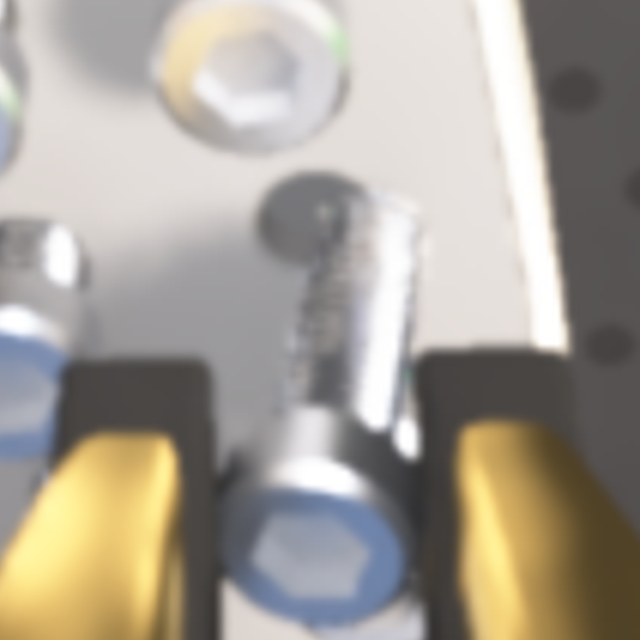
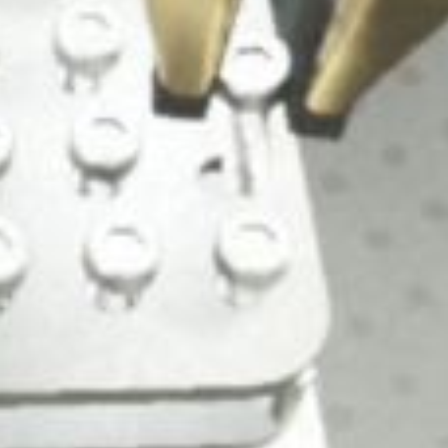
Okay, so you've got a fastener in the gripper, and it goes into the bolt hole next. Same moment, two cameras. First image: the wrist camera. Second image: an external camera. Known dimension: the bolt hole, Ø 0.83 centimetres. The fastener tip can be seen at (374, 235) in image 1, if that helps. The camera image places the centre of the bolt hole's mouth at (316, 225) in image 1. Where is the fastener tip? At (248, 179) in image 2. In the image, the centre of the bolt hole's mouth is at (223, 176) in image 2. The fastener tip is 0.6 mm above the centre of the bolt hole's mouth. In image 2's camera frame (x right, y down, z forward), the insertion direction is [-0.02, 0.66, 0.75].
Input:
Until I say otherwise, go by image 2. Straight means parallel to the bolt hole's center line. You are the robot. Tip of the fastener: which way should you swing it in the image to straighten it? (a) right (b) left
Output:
b
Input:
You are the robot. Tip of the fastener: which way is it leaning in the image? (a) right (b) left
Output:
a
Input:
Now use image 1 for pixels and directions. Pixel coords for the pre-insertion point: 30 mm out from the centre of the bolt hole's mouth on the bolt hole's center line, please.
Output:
(315, 516)
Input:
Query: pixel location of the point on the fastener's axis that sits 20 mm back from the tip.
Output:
(337, 418)
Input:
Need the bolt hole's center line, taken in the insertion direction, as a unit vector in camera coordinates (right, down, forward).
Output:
[0.06, -0.47, 0.88]
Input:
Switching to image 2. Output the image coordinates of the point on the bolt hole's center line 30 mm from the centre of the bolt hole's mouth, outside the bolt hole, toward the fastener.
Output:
(250, 70)
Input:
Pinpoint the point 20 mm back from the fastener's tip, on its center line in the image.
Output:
(250, 108)
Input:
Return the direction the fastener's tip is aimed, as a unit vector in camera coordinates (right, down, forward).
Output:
[0.11, 0.67, 0.74]
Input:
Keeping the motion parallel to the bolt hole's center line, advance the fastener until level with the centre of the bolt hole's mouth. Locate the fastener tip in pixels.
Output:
(247, 181)
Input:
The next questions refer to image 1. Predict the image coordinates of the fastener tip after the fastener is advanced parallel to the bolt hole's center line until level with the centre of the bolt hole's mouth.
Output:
(373, 230)
